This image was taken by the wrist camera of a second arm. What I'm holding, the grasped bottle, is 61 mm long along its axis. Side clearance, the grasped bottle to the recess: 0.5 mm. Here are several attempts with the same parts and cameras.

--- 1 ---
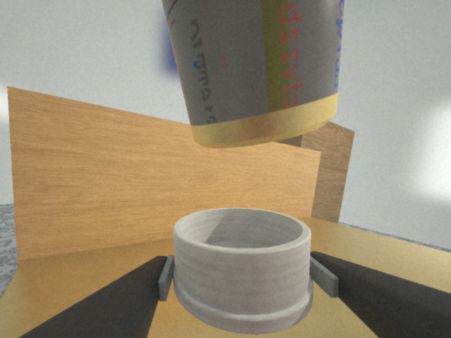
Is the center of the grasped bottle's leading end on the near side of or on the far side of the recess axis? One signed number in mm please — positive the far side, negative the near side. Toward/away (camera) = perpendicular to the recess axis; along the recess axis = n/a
-1.4
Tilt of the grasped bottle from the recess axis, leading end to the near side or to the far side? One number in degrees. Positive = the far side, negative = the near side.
+18
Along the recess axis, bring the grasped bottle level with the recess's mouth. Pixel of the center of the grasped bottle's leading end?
(256, 224)

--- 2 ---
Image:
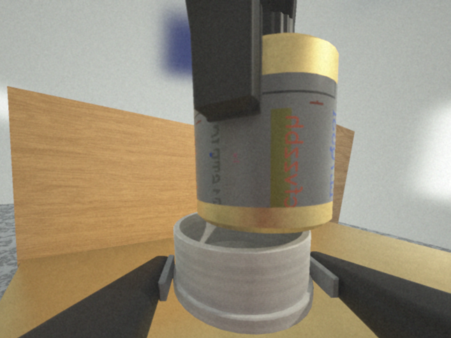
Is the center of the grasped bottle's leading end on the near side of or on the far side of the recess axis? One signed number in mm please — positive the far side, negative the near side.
-2.4
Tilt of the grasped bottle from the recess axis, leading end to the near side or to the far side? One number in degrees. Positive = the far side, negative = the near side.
-3
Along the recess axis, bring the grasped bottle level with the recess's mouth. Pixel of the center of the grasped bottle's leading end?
(257, 225)

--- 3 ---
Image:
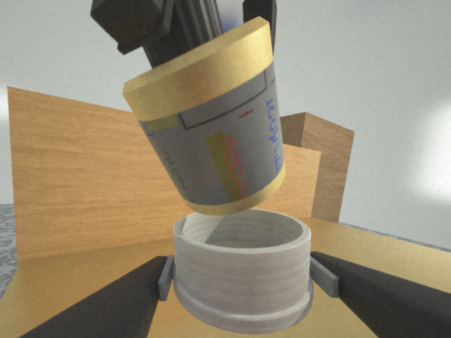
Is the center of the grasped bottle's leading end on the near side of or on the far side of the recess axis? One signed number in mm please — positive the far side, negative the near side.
+10.7
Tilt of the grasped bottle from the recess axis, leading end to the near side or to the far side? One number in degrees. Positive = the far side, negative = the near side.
+32
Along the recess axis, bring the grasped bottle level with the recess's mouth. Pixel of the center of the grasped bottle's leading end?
(230, 215)

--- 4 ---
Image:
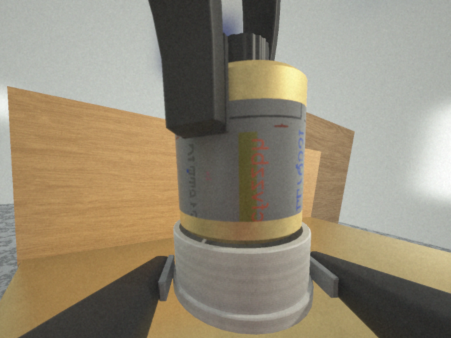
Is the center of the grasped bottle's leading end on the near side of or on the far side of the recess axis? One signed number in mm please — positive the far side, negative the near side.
0.0
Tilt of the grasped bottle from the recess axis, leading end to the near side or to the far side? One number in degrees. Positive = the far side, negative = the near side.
0
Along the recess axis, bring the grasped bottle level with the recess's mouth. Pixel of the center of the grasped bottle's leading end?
(236, 222)
